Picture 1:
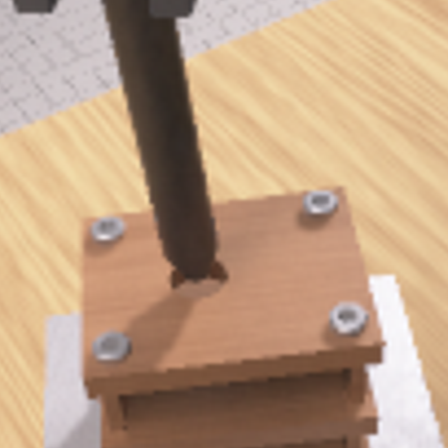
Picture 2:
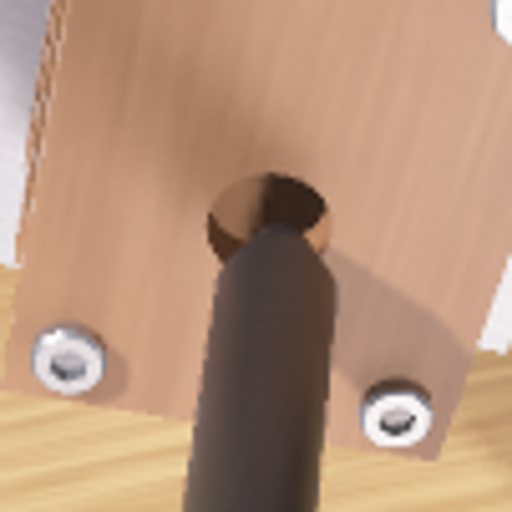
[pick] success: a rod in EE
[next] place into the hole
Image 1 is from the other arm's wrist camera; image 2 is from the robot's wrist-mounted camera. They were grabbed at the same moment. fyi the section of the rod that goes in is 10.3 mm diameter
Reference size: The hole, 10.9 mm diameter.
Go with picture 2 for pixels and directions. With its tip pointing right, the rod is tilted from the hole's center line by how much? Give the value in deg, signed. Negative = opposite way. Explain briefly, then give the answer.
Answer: Tip at (281, 247)
30 mm back along its center line: (252, 485)
If it were straight, that would be at (291, 471)
The difference has a component of 39.3 px left
At about 13.11 px/mm, that's 39.3 / 13.11 = 3.0 mm
Its back end leans asin(3.0 / 30) = 6° that way, so its tip points right
=> 6
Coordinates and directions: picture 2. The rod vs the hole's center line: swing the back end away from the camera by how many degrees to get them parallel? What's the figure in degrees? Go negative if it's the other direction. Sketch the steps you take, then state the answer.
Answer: If it were straight, the rod would be seen about 34° from end-on
It's seen about 37° from end-on
Its back end leans 37 - 34 = 3° away from the camera, so its tip points towards the camera
=> -3
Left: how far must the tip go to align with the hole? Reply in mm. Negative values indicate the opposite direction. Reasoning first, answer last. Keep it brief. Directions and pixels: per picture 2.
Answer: Tip at (281, 247), hole at (269, 228)
Gap along the axis ≈ 2.1 mm
Pushed straight in, it lands at (281, 233)
Its miss has a component of 11.6 px right
Scale that way ≈ 11.62 px/mm
Offset = 11.6 / 11.62 = 1.0 mm
=> 1.0
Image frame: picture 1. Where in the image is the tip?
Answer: (196, 273)
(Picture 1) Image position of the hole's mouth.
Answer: (198, 277)
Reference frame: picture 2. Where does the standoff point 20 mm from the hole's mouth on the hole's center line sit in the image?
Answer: (274, 368)
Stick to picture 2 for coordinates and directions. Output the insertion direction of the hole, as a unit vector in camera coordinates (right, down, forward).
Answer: [-0.02, -0.70, 0.72]
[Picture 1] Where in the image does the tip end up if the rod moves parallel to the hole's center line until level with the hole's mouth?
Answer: (197, 281)
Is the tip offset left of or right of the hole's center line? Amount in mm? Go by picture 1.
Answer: left, 0.4 mm
